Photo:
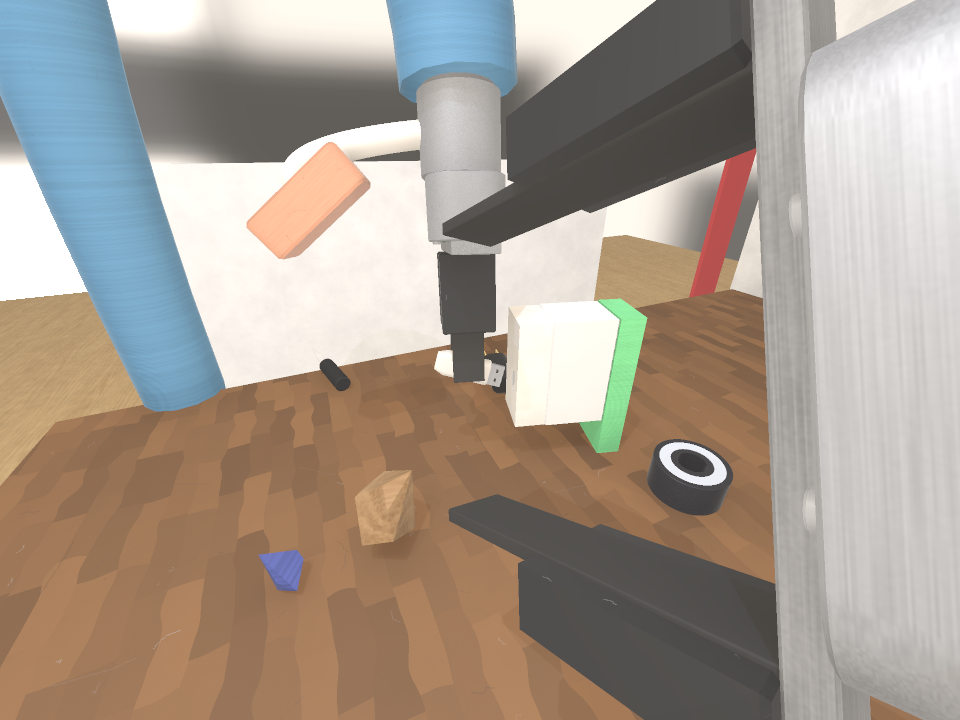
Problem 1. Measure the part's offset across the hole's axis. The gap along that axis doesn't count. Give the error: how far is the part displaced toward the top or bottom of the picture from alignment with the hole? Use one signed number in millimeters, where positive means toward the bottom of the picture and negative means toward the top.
-3.6 mm
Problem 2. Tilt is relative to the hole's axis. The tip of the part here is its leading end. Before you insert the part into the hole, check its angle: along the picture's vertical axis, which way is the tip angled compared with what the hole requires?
Down
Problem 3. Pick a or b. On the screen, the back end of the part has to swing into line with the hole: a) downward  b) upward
a
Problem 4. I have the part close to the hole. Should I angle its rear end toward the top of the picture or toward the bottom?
Bottom
